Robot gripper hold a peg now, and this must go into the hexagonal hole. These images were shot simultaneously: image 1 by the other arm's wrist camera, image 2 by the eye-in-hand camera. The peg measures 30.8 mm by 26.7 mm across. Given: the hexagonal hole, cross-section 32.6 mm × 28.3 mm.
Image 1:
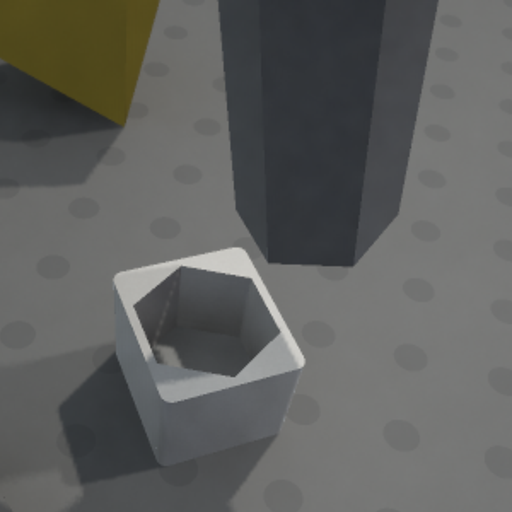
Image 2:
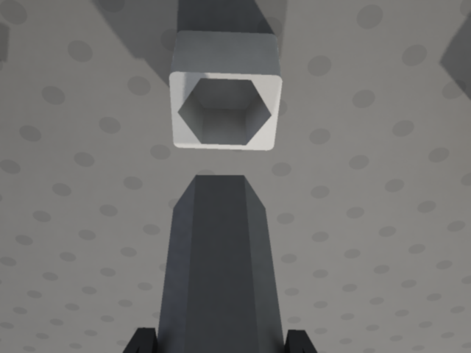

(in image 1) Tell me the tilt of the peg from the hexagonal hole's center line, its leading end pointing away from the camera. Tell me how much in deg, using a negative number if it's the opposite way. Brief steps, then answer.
If it were straight, the peg would be seen about 50° from end-on
It's seen about 45° from end-on
Its back end leans 50 - 45 = 5° toward the camera, so its leading end points away from the camera
So: 5
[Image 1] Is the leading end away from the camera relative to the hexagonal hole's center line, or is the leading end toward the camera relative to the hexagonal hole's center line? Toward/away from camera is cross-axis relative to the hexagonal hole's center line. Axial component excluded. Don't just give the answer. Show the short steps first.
Image 1: leading end at (315, 211), hexagonal hole at (206, 318)
Image 2: leading end at (219, 208), hexagonal hole at (224, 113)
Let g be the gap along the axis, d the offset away from image 1's camera, and s the offset to the right in image 1
s ≈ 17.1 mm
In image 1 it looks 23.0 mm out along the axis: 0.64 g + 0.76 d - 0.07 s = 23.0
In image 2 it looks -0.9 mm across the axis (right is positive): 0.85 d - 0.53 s = -0.9
Solving: g = 26.4 mm, d = 9.6 mm
So: away
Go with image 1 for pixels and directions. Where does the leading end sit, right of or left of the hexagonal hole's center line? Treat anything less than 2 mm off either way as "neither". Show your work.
Leading end at (315, 211), hexagonal hole at (206, 318)
Gap along the axis ≈ 26.0 mm
Pushed straight in, it lands at (289, 301)
Its miss has a component of 77.8 px right
Scale that way ≈ 4.54 px/mm
Offset = 77.8 / 4.54 = 17.1 mm
So: right
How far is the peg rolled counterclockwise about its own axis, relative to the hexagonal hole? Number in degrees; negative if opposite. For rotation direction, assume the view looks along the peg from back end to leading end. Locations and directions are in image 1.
1
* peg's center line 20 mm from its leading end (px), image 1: (319, 123)
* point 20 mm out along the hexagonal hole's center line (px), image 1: (215, 252)
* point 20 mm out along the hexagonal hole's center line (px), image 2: (223, 152)
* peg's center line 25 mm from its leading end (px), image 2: (219, 260)
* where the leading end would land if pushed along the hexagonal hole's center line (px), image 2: (221, 156)
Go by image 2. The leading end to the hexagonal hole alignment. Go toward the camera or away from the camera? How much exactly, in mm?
19.7 mm toward
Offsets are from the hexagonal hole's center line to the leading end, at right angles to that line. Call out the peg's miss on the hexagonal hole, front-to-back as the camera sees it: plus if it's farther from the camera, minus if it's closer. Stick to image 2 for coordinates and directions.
+19.7 mm
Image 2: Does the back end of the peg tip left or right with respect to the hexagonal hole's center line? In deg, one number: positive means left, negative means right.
-1
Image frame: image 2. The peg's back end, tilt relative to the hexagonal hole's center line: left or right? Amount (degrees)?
1° right
